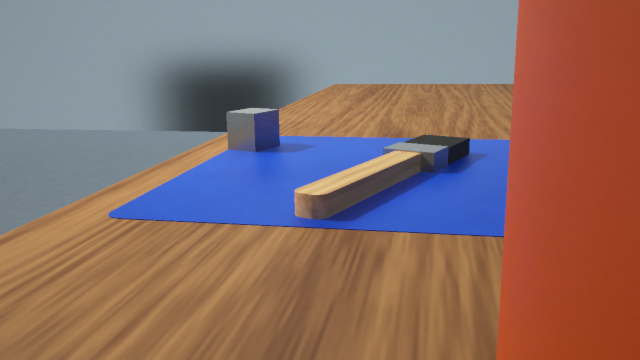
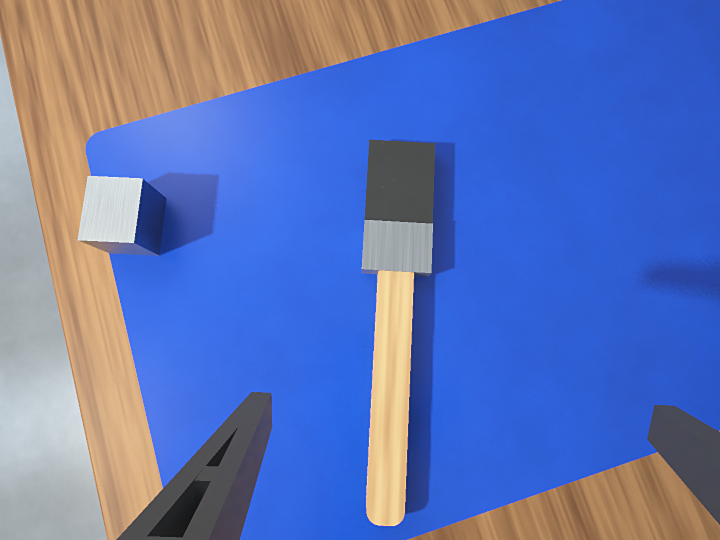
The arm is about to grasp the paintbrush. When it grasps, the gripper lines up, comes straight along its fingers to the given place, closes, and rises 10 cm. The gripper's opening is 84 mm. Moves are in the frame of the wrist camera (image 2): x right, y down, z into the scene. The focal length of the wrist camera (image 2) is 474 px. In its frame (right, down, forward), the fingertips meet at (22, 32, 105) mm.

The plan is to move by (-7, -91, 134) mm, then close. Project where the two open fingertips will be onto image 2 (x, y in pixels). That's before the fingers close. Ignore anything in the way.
(308, 150) and (474, 155)

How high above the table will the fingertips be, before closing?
25 mm

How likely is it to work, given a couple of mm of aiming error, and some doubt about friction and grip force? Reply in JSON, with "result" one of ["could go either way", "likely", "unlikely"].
{"result": "unlikely"}

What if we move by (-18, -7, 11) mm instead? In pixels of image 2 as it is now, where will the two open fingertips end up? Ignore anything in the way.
(206, 369) and (550, 381)

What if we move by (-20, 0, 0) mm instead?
(181, 410) and (559, 422)
